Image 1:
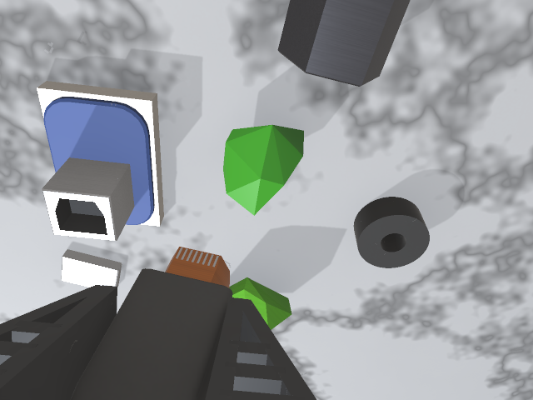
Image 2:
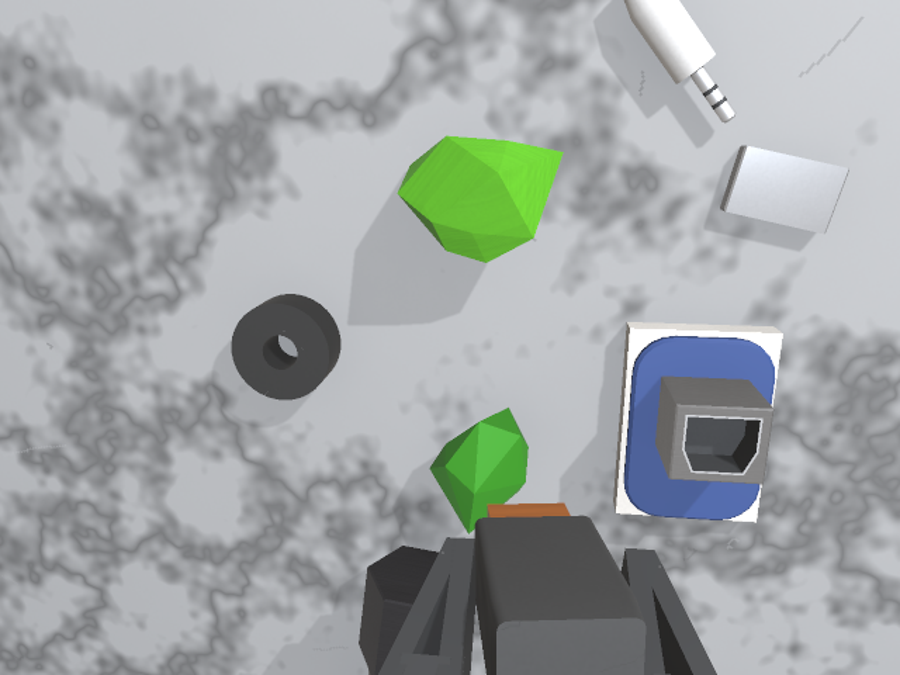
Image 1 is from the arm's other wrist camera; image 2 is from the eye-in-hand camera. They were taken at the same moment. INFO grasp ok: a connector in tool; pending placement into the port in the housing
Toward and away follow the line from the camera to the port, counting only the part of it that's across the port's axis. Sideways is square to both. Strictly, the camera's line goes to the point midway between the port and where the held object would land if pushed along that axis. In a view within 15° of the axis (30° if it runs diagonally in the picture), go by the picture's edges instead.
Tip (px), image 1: (201, 267)
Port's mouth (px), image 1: (80, 216)
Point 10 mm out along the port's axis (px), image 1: (66, 237)
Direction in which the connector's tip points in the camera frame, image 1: [0.21, -0.64, 0.74]
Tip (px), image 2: (525, 533)
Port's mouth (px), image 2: (720, 445)
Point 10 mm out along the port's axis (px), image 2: (732, 465)
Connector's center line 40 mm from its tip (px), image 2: (566, 658)
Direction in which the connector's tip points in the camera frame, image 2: [-0.04, -0.17, 0.98]
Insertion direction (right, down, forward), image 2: [0.12, -0.28, 0.95]
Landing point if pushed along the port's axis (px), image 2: (526, 473)
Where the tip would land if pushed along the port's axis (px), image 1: (215, 206)
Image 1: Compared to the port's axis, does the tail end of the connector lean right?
No
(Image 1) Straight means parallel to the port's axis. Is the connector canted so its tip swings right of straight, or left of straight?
Right
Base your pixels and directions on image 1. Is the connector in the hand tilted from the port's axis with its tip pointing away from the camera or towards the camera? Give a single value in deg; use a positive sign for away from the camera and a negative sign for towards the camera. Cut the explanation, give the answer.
-10
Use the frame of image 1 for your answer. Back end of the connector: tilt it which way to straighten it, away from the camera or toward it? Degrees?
Toward the camera, 10°
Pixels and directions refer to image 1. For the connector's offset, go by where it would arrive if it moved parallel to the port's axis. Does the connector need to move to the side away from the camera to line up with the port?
Yes
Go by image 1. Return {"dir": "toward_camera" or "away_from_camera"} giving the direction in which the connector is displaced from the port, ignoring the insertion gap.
{"dir": "toward_camera"}
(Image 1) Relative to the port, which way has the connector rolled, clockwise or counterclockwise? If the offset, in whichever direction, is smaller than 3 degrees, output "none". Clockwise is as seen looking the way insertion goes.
none
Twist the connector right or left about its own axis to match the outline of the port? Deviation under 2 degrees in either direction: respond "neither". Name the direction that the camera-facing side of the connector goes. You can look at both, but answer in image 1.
neither
